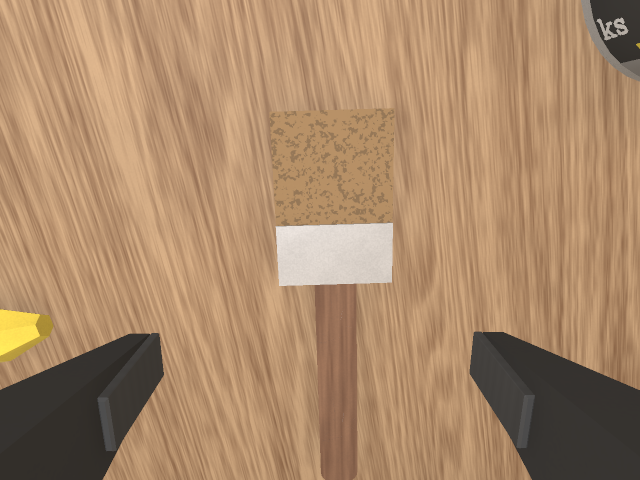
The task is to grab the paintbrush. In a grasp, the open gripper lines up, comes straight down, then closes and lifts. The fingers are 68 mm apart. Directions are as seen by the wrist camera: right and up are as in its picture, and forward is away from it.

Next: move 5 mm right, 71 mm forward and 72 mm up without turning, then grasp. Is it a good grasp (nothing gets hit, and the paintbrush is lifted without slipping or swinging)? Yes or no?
Yes

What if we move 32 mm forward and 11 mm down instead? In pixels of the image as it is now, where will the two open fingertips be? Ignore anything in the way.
[203, 361] and [431, 360]

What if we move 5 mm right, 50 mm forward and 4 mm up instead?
[233, 301] and [430, 300]

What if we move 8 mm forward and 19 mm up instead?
[176, 266] and [457, 265]
